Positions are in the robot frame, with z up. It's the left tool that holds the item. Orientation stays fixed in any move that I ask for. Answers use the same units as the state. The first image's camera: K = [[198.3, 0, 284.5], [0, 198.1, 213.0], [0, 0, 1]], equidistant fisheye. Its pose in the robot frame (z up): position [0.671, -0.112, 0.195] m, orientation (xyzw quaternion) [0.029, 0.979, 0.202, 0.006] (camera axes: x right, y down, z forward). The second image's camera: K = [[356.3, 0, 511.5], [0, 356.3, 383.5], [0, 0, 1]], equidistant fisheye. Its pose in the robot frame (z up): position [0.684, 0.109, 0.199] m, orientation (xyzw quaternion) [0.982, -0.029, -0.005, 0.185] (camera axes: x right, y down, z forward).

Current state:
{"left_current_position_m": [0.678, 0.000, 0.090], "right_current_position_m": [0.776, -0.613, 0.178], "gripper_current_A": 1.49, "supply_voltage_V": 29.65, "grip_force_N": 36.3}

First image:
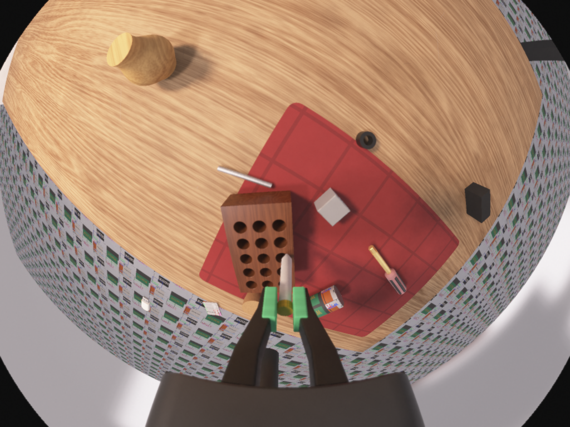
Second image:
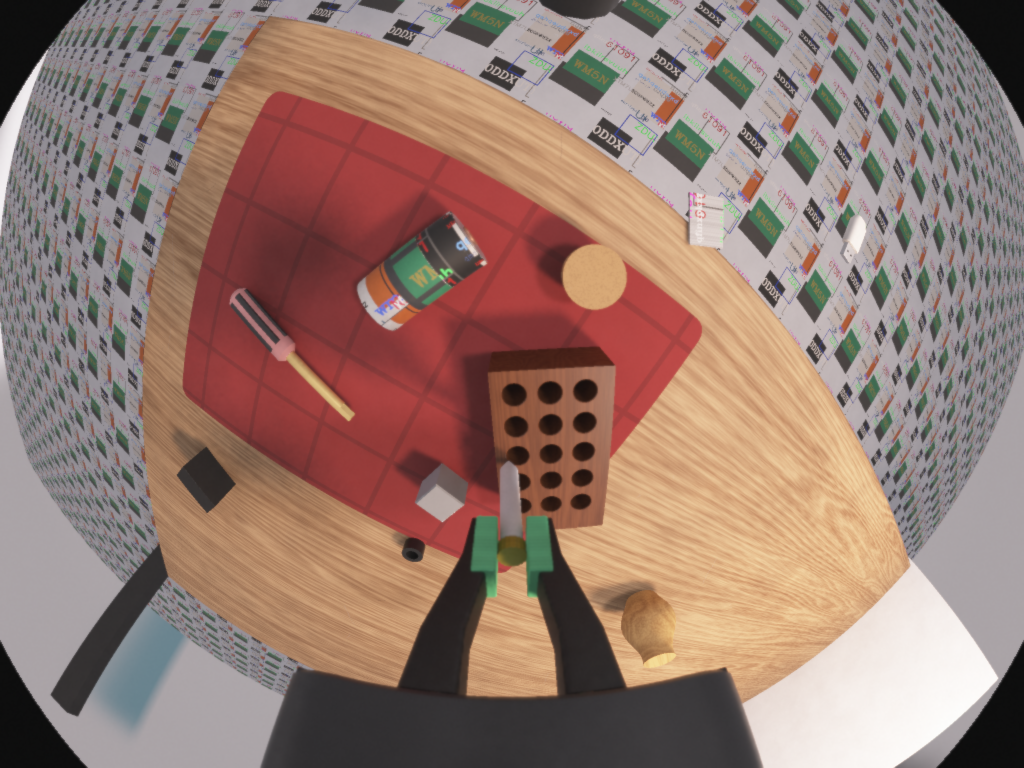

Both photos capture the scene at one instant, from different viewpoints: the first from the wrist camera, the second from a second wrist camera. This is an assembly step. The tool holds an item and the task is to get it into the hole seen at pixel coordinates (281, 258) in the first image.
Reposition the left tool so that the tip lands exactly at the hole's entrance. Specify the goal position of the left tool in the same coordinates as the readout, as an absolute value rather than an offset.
[0.683, 0.004, 0.090]
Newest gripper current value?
1.49 A
